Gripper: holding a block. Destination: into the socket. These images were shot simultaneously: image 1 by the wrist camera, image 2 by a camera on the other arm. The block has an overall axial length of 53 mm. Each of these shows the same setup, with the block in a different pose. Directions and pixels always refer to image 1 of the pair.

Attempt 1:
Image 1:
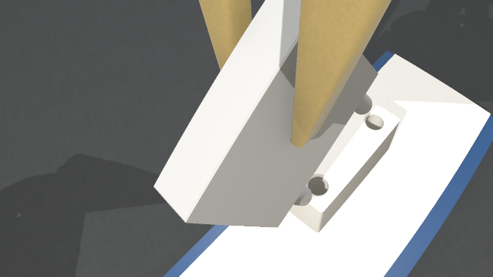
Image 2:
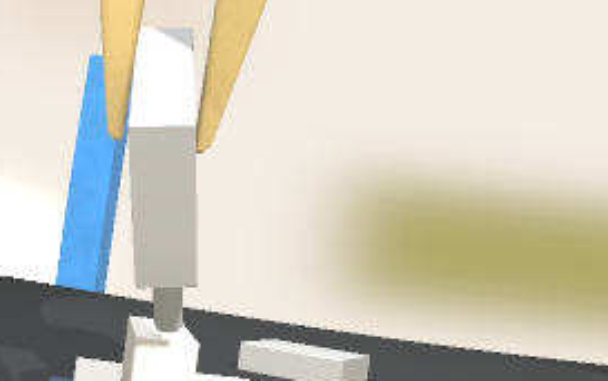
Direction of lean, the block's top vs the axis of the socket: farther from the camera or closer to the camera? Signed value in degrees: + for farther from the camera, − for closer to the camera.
-25
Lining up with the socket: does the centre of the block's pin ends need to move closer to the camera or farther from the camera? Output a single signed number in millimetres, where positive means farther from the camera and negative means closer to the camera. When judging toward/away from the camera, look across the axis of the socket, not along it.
8.7
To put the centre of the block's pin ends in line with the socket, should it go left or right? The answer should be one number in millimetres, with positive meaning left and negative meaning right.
-4.8
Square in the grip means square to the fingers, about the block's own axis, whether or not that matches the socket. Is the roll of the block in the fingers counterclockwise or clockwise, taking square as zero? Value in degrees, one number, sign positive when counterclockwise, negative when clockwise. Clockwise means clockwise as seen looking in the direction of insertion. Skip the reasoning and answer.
1
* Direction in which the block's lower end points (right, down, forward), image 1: [0.52, 0.17, 0.84]
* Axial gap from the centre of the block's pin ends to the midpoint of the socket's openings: 12.2 mm

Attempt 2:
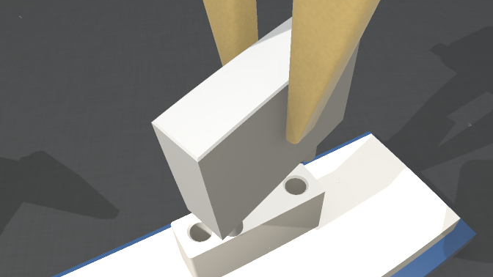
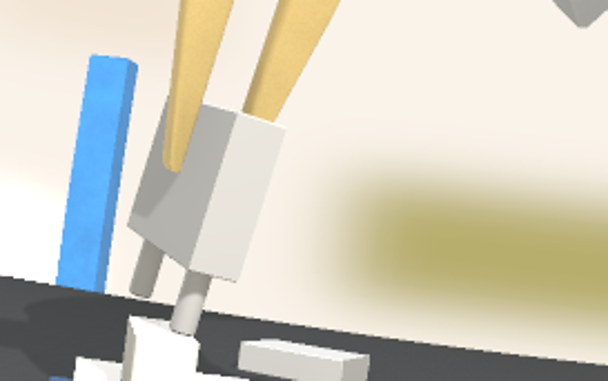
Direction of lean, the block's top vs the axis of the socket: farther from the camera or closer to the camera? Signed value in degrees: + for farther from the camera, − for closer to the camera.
-11
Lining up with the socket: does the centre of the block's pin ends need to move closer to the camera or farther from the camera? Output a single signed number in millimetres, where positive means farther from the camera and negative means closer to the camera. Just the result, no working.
-4.2
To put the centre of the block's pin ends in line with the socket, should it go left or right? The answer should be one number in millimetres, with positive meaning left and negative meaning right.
6.4
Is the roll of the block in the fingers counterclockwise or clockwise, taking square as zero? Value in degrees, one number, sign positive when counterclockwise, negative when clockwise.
0
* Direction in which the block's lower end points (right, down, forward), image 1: [0.01, 0.53, 0.85]
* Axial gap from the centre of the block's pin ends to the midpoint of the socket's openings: 3.2 mm

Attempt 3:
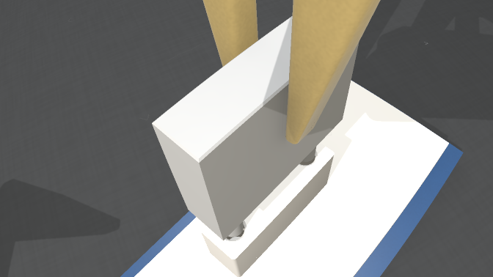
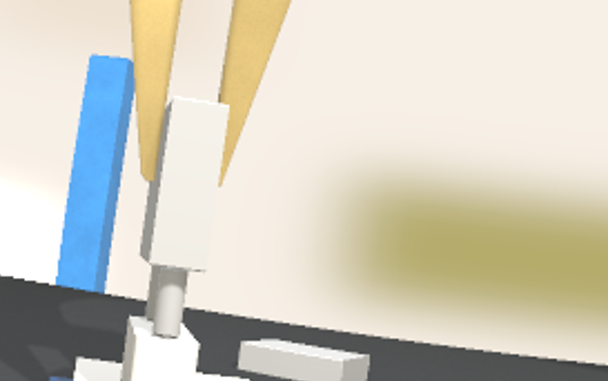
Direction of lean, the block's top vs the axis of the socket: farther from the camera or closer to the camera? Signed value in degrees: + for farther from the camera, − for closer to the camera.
0
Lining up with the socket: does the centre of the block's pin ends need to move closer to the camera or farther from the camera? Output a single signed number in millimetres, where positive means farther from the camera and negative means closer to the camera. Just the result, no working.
-0.1
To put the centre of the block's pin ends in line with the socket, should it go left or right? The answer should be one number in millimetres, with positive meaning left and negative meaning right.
0.1
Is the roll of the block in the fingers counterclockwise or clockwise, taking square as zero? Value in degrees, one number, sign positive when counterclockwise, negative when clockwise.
0
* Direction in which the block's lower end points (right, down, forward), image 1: [0.01, 0.53, 0.85]
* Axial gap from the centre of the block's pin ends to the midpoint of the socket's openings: 0.2 mm

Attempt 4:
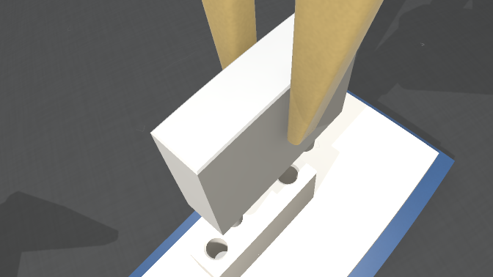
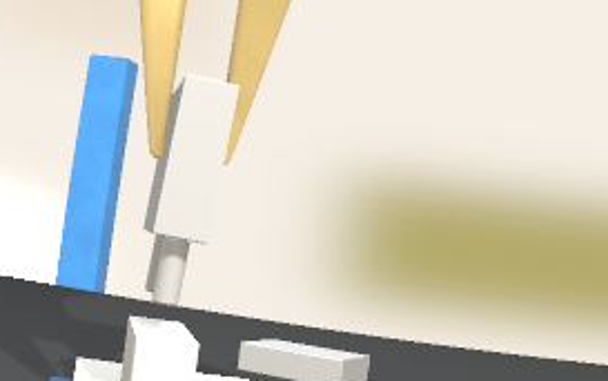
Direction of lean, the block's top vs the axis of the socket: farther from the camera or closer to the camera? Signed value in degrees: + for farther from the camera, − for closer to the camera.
-3
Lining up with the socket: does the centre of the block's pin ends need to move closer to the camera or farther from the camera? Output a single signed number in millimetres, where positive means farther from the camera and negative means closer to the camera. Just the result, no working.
-6.2
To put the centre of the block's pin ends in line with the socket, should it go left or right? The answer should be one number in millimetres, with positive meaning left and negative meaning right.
6.7
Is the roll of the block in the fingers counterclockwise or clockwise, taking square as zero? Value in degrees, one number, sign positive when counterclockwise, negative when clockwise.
0
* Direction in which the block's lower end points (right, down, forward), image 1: [0.01, 0.46, 0.89]
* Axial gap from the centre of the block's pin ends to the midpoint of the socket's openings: 6.8 mm

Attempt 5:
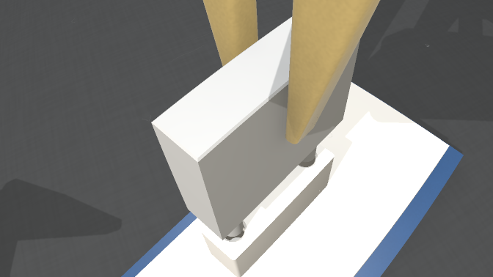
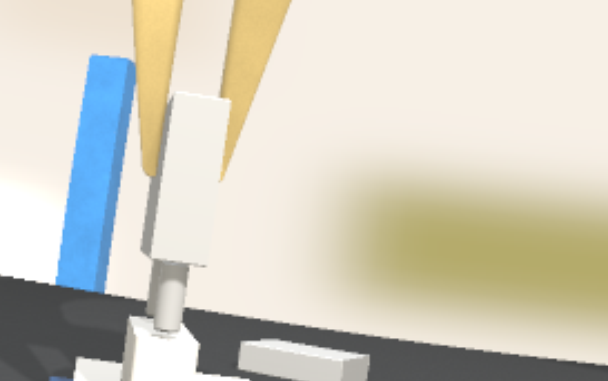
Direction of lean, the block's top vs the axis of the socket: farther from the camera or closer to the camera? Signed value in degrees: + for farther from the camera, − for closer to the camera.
0
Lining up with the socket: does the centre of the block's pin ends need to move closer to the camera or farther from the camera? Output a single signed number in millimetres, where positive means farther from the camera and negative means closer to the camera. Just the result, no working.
0.0
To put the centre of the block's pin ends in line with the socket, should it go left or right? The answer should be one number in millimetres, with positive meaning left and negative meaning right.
0.0
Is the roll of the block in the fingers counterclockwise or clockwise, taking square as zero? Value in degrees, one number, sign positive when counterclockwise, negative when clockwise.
0
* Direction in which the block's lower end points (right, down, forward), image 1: [0.01, 0.53, 0.85]
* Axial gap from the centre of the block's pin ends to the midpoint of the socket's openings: 1.3 mm

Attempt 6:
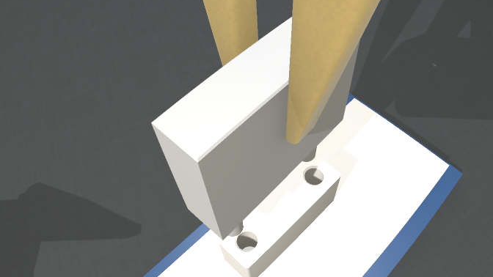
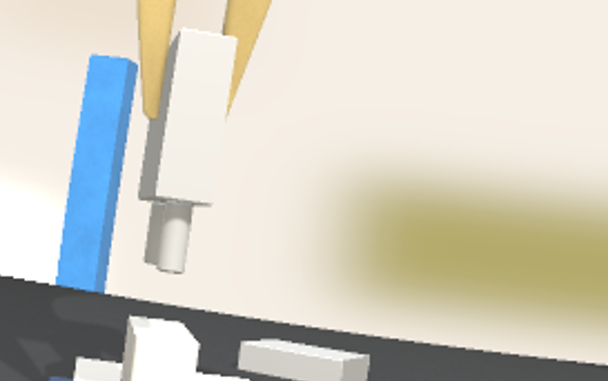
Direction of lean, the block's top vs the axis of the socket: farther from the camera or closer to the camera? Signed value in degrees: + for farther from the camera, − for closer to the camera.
0
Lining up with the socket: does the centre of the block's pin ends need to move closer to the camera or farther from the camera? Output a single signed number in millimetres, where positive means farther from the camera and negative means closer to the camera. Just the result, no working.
1.1
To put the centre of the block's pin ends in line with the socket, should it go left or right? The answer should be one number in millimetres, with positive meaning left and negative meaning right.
-3.7
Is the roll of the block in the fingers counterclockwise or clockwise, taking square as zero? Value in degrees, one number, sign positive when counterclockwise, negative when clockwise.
0
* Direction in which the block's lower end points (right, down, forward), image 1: [0.01, 0.53, 0.85]
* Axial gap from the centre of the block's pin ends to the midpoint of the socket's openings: 14.8 mm
